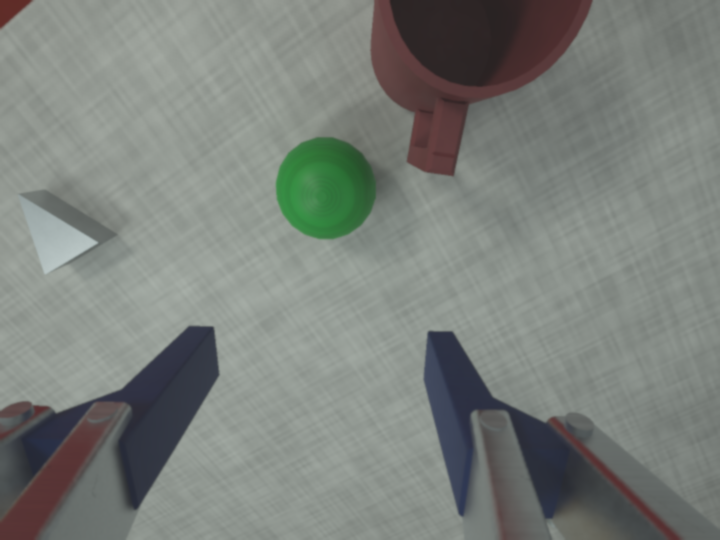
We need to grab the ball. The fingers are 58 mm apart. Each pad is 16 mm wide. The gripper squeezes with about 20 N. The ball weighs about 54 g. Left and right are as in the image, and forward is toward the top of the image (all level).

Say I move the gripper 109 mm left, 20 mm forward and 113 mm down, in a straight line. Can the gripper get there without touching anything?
Yes

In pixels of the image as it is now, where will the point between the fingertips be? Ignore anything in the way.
[138, 209]

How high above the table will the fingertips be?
40 mm

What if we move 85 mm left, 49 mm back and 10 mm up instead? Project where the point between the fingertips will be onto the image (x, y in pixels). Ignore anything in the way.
[35, 514]

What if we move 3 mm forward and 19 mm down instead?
[326, 314]

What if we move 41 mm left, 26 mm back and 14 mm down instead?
[204, 398]
